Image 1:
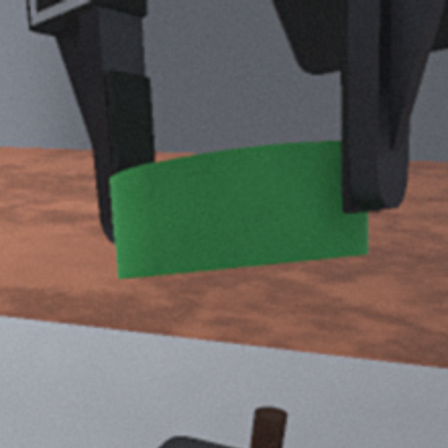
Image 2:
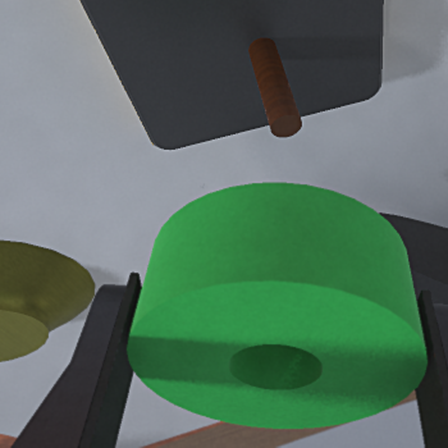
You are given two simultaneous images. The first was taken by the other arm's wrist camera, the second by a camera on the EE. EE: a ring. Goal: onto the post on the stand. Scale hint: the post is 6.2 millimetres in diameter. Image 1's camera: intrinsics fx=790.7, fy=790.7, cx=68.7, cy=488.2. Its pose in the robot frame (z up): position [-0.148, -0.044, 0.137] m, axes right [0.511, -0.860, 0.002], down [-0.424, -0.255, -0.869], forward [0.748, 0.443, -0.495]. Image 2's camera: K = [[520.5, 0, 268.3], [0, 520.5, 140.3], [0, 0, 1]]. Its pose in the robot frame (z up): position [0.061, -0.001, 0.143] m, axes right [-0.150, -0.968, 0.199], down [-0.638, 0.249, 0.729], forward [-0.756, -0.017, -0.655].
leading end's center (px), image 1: [238, 267]
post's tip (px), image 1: [270, 413]
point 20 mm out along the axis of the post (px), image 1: [285, 307]
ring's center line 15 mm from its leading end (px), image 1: [234, 174]
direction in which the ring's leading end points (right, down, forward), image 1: [0.10, 0.96, 0.25]
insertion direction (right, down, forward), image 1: [0.00, 0.87, 0.49]
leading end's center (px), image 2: [278, 270]
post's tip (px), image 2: [286, 126]
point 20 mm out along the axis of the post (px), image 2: [313, 212]
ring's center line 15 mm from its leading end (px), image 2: [275, 359]
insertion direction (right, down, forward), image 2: [-0.20, -0.73, 0.65]
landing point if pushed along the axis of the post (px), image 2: [250, 149]
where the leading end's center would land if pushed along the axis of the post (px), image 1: [223, 411]
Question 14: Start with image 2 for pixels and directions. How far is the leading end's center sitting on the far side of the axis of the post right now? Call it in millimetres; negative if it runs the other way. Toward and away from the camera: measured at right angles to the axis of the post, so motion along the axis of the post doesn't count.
3.8
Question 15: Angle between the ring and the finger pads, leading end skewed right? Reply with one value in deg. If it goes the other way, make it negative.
0
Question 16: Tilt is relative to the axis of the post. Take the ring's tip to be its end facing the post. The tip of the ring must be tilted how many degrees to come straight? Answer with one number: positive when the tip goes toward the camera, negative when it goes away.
+10°
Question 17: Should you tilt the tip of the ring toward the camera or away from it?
toward
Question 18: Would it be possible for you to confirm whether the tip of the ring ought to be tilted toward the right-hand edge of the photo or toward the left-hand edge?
It ought to be tilted toward the left-hand edge.
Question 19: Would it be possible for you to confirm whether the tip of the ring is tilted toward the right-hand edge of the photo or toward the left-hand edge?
It is tilted toward the right-hand edge.
